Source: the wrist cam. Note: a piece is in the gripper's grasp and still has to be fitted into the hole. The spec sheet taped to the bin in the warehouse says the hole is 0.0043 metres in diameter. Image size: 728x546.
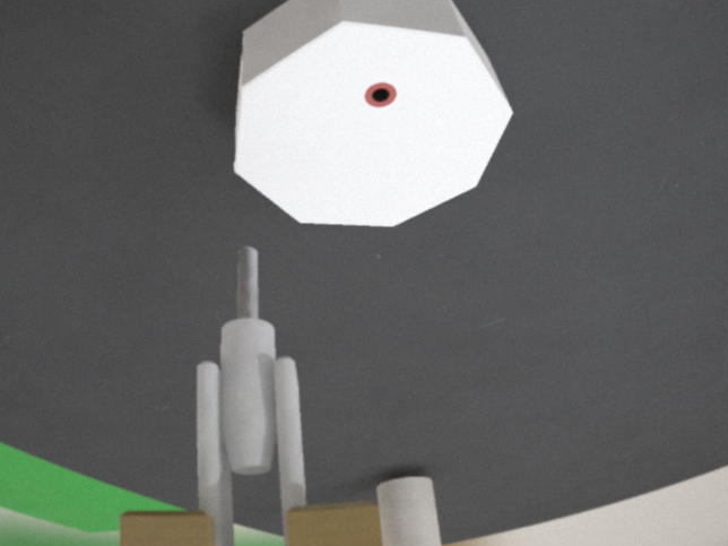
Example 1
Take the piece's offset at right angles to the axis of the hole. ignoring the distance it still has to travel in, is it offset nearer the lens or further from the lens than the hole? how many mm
further from the lens, 5.9 mm
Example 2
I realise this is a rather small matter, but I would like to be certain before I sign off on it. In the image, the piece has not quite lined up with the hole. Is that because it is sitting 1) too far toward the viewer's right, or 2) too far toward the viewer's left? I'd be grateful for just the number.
2
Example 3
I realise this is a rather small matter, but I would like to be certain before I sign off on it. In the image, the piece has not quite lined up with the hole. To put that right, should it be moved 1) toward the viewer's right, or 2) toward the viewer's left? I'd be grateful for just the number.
1
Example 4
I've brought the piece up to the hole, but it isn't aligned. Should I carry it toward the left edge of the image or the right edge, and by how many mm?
The right edge, 31.7 mm
